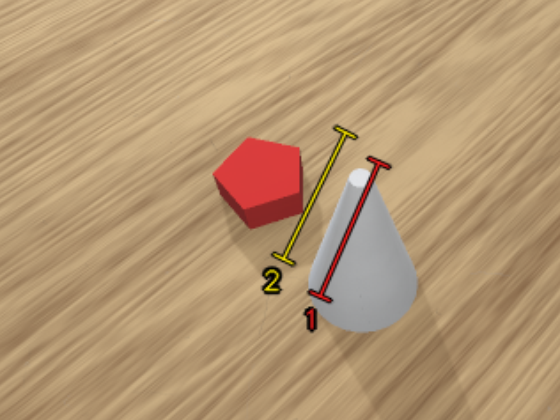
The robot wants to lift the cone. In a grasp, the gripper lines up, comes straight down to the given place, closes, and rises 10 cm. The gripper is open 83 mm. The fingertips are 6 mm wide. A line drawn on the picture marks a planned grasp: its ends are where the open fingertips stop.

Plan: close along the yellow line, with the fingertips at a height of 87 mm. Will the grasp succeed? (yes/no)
no
